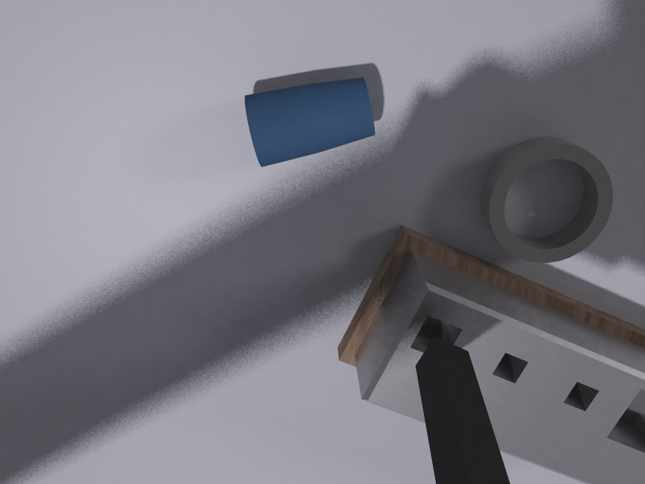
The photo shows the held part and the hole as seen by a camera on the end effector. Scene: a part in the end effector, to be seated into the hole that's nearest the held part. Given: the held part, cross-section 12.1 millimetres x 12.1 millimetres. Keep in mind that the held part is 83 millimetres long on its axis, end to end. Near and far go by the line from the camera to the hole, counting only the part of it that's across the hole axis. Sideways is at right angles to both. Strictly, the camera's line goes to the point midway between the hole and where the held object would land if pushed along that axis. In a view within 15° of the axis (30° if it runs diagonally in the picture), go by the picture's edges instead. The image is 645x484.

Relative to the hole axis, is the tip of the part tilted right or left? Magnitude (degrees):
5° right
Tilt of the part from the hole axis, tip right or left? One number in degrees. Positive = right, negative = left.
5
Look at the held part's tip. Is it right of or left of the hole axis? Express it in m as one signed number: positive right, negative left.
-0.0008
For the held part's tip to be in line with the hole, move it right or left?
right
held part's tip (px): (441, 358)
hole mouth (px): (436, 338)
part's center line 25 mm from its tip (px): (453, 408)
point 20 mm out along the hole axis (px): (449, 370)
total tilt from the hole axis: 5°
